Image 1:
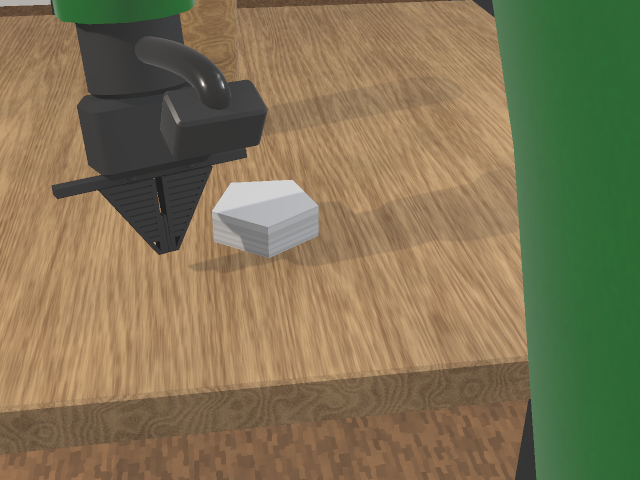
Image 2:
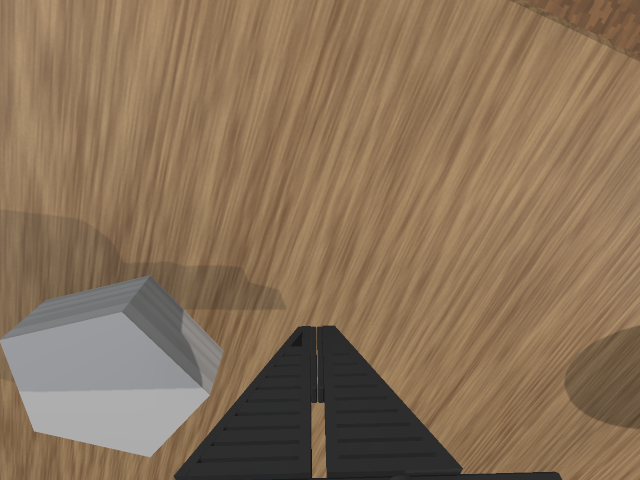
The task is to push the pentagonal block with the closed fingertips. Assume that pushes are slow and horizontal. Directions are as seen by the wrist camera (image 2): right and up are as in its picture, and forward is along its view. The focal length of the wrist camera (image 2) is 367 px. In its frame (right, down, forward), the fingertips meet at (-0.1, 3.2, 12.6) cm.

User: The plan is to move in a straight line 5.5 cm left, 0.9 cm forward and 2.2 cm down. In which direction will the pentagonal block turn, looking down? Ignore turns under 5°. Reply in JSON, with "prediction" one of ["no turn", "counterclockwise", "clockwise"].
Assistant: {"prediction": "clockwise"}
